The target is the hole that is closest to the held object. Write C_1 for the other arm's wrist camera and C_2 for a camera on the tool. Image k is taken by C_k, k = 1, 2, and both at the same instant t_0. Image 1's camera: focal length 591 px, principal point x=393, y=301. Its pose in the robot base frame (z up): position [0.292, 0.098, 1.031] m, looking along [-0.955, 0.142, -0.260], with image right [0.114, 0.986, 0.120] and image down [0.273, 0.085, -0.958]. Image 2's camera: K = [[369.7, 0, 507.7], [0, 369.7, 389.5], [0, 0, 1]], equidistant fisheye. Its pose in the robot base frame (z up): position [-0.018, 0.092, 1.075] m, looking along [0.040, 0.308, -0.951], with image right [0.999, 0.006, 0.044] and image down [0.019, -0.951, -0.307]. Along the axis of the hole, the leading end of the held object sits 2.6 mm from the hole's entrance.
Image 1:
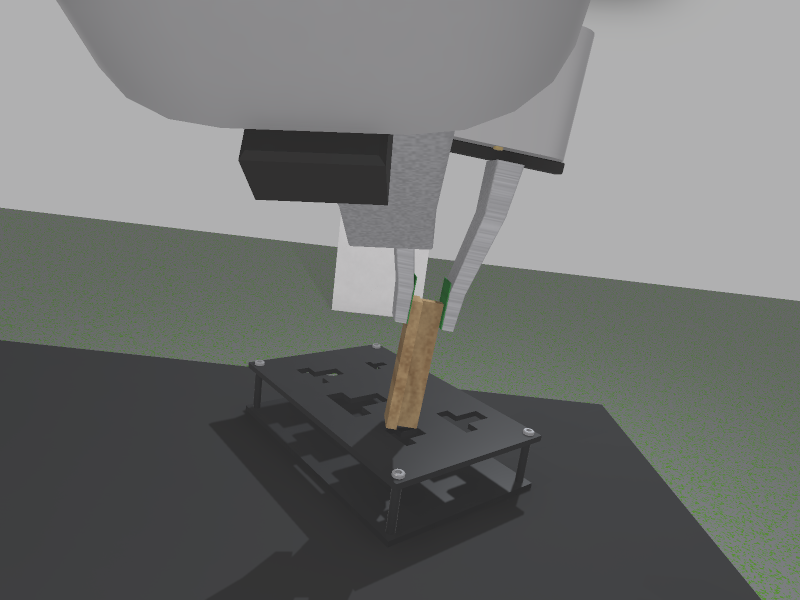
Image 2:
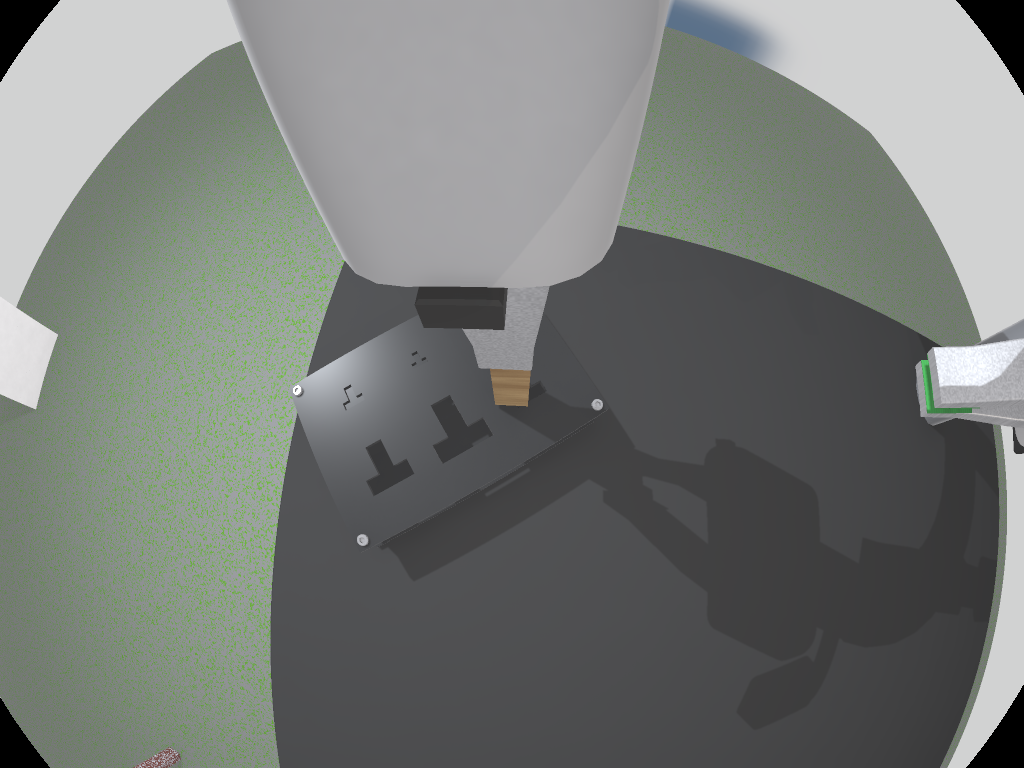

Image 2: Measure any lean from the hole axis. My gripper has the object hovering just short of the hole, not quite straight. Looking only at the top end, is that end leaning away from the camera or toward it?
Away from the camera.

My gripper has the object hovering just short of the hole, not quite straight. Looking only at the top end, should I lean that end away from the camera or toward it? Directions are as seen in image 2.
Toward the camera.

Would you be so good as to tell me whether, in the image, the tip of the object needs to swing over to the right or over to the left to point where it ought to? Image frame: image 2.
It needs to swing 5° over to the left.

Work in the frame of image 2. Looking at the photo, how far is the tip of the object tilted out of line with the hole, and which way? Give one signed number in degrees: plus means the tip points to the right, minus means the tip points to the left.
5°

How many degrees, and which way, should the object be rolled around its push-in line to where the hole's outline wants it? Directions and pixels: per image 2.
35° counterclockwise.

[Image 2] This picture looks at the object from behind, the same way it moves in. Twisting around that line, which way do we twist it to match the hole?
Counterclockwise.

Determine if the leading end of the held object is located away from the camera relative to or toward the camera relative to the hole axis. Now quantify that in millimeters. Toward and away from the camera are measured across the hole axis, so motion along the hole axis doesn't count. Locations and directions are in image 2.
toward, 5.6 mm

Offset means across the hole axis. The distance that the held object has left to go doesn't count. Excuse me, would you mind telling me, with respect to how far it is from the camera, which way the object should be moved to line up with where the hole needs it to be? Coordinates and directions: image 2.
Farther from the camera
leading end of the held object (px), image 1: x=400, y=423
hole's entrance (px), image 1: x=409, y=434
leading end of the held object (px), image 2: x=512, y=390
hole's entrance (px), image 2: x=523, y=385
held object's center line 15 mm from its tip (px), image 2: x=512, y=379
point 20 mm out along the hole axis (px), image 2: x=527, y=372
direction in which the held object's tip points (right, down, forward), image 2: [0.02, 0.39, 0.92]
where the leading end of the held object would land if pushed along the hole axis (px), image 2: x=512, y=391
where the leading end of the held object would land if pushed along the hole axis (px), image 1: x=400, y=428
